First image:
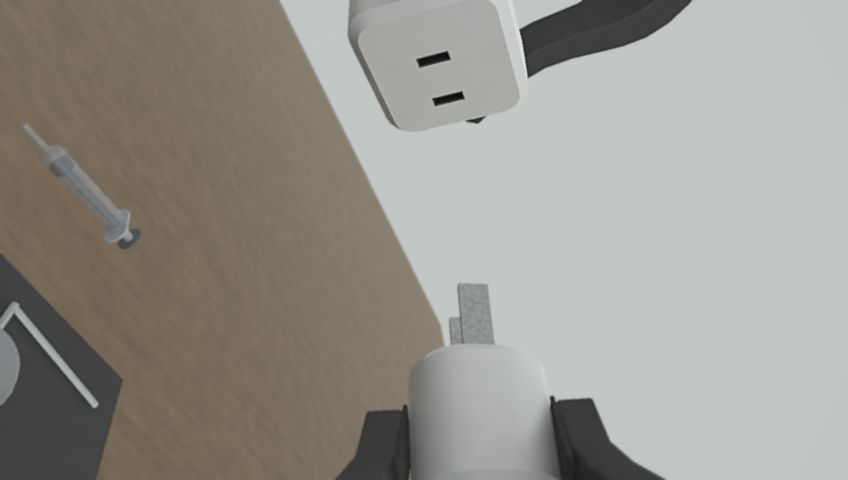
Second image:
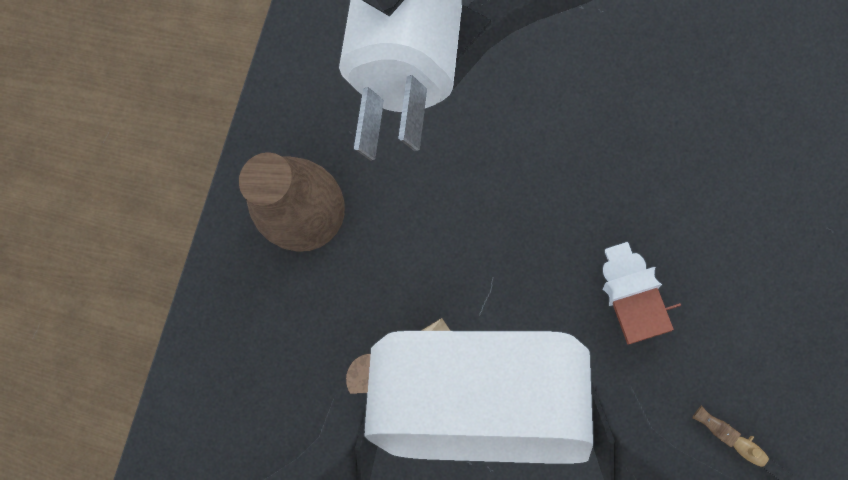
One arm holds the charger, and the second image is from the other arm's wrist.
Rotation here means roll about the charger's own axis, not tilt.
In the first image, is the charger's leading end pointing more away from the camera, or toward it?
Away

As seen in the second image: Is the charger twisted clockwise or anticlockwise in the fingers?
Anticlockwise
